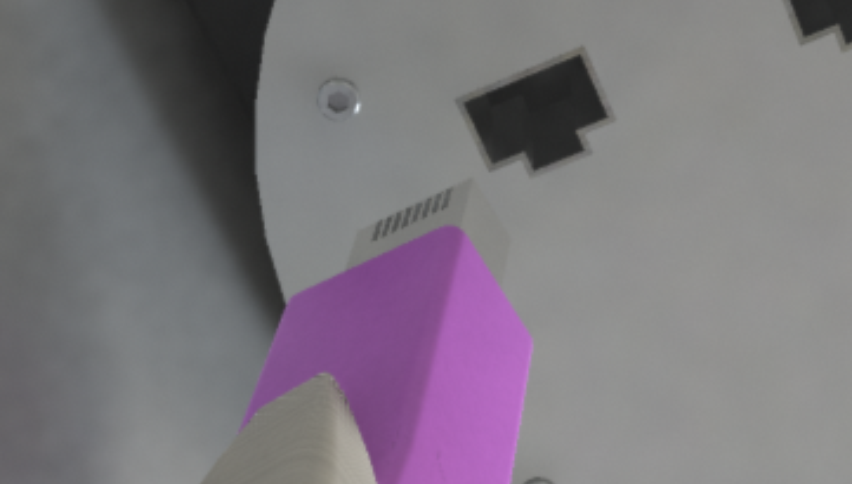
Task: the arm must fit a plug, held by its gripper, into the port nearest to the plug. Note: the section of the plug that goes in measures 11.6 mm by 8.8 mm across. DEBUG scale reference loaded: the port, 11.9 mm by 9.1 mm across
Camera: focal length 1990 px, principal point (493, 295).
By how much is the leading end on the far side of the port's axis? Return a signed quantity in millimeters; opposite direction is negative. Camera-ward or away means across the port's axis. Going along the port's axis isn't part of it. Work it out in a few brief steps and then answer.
Leading end at (434, 232), port at (535, 109)
Gap along the axis ≈ 17.1 mm
Pushed straight in, it lands at (438, 156)
Its miss has a component of 46.0 px away from the camera
Scale that way ≈ 9.93 px/mm
Offset = 46.0 / 9.93 = 4.6 mm
=> 4.6
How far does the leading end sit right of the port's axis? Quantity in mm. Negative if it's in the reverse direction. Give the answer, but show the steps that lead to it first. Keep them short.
Leading end at (434, 232), port at (535, 109)
Gap along the axis ≈ 17.1 mm
Pushed straight in, it lands at (438, 156)
Its miss has a component of 98.1 px left
Scale that way ≈ 10.66 px/mm
Offset = 98.1 / 10.66 = 9.2 mm
=> -9.2
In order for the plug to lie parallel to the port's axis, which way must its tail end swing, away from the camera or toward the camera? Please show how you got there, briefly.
If it were straight, the plug would be seen about 25° from end-on
It's seen about 29° from end-on
Its tail end leans 29 - 25 = 4° away from the camera, so its leading end points toward the camera
=> Toward
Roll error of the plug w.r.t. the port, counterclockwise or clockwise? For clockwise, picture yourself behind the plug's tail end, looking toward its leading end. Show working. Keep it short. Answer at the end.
Across its leading end, its midline runs from (378, 259) to (492, 206)
Matched to the port, that would run from (374, 253) to (495, 211)
So it's rolled about 6° counterclockwise
=> Counterclockwise
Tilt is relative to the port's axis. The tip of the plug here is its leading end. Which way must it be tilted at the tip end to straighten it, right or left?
left
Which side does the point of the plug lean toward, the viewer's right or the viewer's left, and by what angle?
The viewer's right, 6°
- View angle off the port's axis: 21°
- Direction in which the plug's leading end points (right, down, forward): [0.10, -0.50, 0.86]
